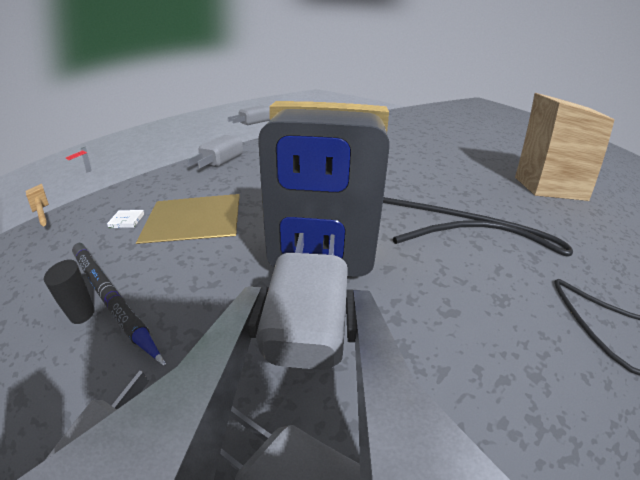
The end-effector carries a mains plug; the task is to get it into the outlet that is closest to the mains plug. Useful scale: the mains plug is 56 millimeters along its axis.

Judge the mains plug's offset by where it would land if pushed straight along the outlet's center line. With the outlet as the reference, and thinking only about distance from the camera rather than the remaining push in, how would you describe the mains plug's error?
Closer to the camera than the target
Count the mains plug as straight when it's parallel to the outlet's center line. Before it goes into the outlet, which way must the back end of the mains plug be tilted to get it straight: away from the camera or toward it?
The back end must be tilted 4° toward the camera.
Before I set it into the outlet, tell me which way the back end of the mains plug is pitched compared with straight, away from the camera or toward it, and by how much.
Away from the camera by 4°
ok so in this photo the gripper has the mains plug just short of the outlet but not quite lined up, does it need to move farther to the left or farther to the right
farther to the left
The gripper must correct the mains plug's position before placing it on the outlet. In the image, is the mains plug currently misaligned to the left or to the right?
To the right
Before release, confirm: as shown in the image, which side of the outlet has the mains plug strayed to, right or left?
Right
